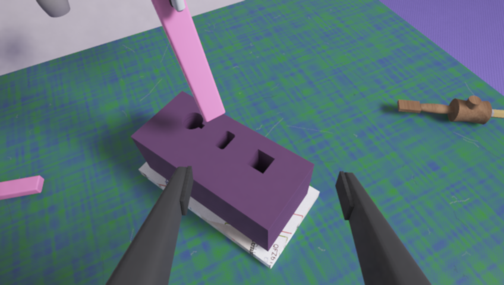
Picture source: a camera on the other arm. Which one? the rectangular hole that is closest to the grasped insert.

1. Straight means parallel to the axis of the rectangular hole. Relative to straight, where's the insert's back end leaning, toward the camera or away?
It's leaning away from the camera.

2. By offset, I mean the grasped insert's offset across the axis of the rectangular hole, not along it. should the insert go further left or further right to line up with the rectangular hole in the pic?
further right

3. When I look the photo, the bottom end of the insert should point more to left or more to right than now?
left

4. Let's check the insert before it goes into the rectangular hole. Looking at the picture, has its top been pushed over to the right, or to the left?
Left

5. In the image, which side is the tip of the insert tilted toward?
Right

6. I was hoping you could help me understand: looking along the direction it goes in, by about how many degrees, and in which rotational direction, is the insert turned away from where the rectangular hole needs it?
25° clockwise
